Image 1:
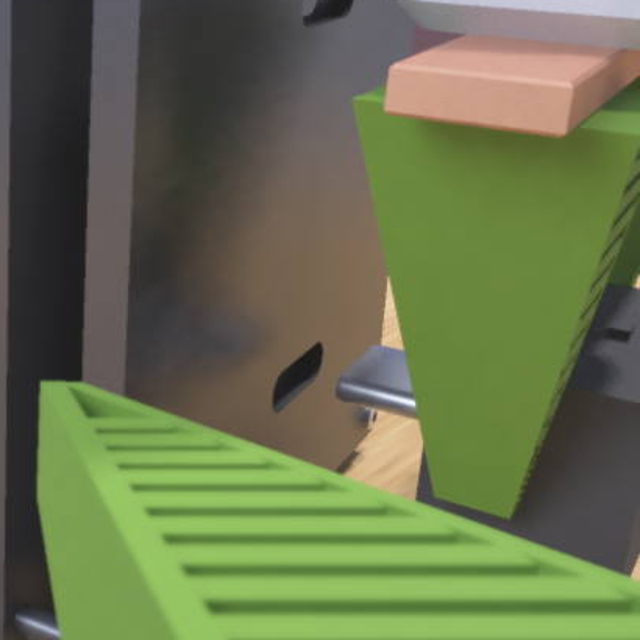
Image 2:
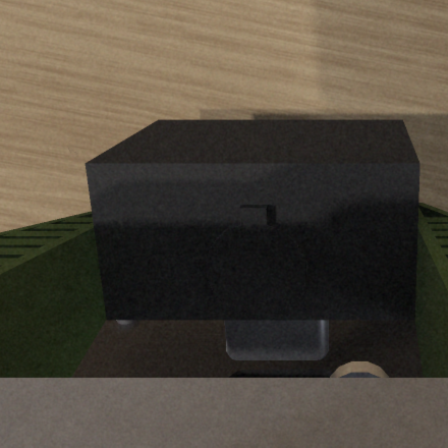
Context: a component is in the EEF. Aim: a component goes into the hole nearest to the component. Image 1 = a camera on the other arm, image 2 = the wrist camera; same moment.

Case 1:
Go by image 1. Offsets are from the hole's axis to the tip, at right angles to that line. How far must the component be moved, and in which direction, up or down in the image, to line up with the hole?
3.3 mm down
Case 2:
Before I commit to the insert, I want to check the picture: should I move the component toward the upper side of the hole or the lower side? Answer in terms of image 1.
Move it toward the lower side in the picture.
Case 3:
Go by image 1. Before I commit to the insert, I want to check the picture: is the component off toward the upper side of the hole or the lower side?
It's off toward the upper side in the picture.
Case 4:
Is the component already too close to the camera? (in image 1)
Yes
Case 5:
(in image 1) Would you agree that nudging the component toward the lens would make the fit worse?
Yes
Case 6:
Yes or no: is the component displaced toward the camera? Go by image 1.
Yes
